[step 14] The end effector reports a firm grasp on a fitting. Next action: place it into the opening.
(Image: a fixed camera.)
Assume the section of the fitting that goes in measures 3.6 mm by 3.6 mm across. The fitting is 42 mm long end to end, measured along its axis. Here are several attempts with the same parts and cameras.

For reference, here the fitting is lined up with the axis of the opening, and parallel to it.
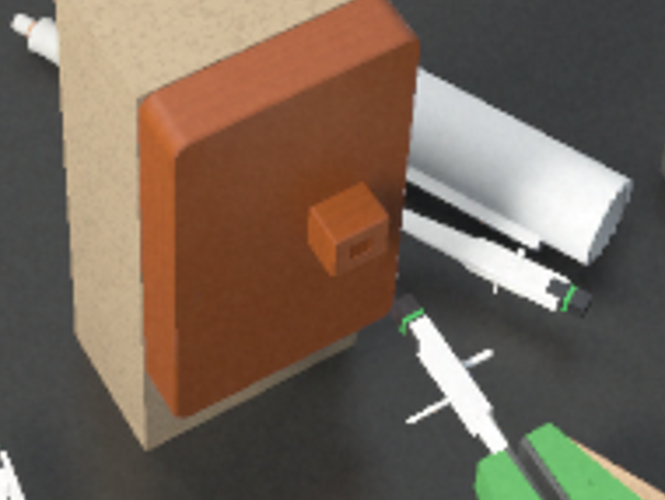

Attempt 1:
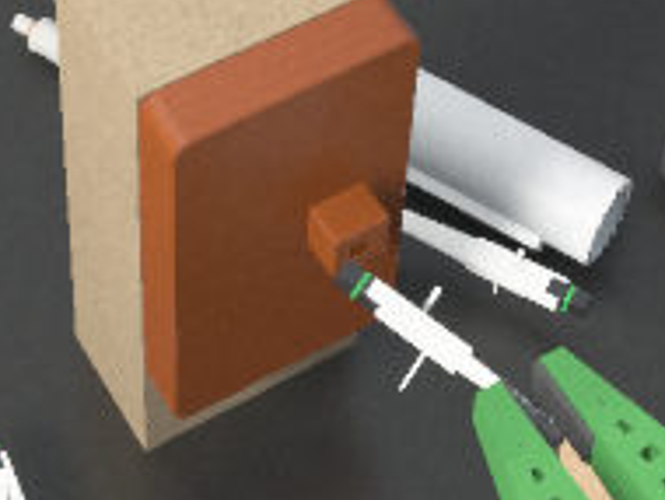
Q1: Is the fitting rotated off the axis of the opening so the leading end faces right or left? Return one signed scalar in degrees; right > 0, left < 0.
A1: -19
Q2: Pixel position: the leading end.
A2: (341, 270)

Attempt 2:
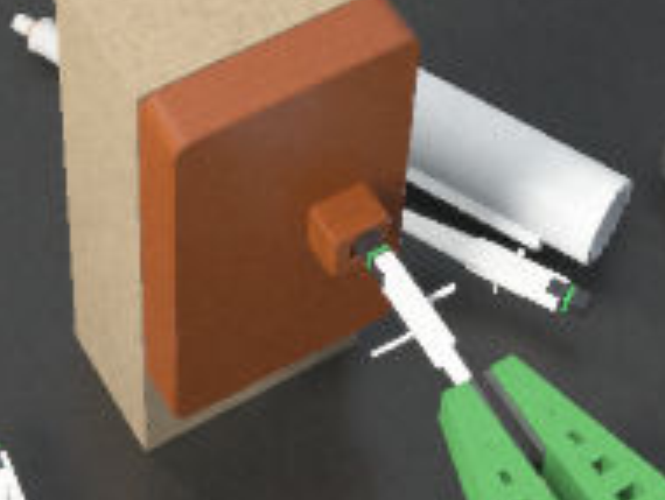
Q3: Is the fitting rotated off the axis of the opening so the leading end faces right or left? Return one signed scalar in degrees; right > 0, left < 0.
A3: 0
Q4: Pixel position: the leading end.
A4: (365, 239)

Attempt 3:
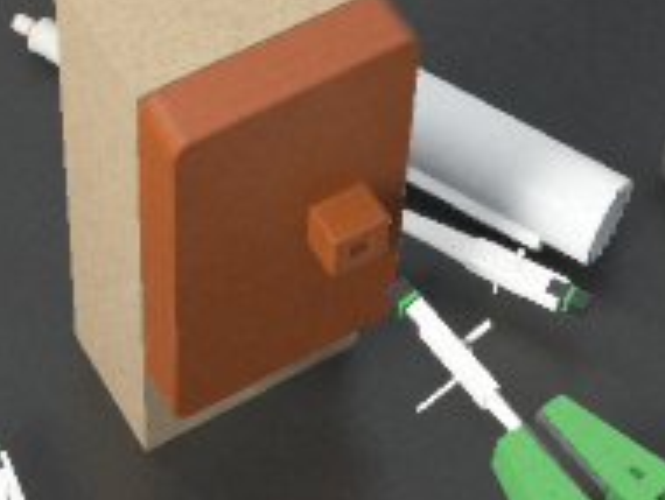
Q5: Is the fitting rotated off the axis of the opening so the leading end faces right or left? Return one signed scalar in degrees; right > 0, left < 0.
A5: -6
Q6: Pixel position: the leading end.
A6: (394, 286)

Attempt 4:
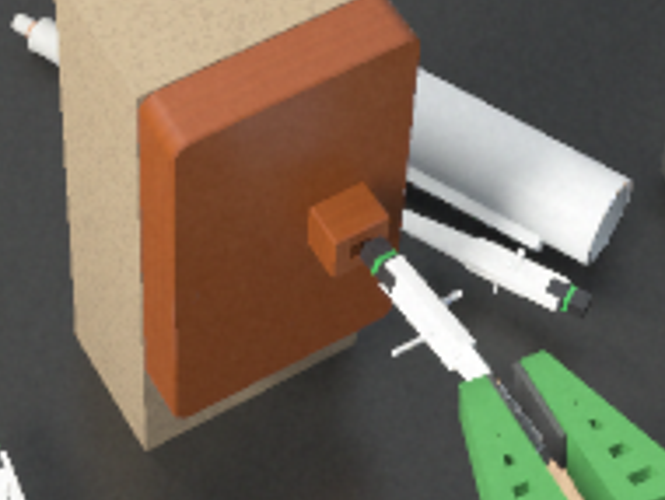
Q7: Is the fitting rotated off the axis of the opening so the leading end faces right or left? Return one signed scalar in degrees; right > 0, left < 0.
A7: -5
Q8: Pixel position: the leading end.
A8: (370, 245)

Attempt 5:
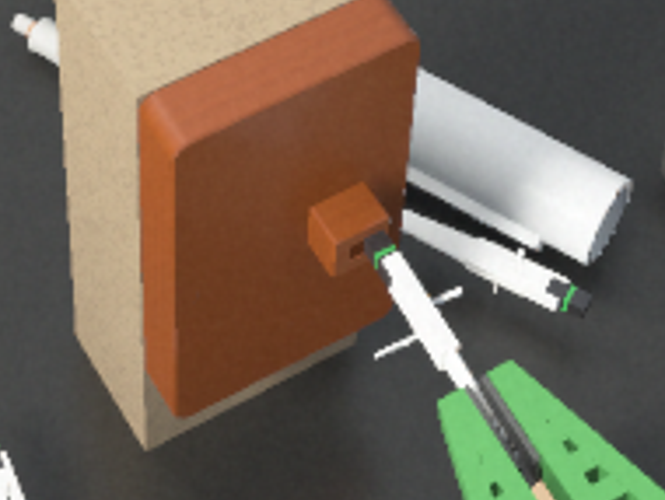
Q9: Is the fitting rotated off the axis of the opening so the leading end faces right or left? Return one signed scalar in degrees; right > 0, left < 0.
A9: 2
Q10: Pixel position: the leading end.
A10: (373, 239)
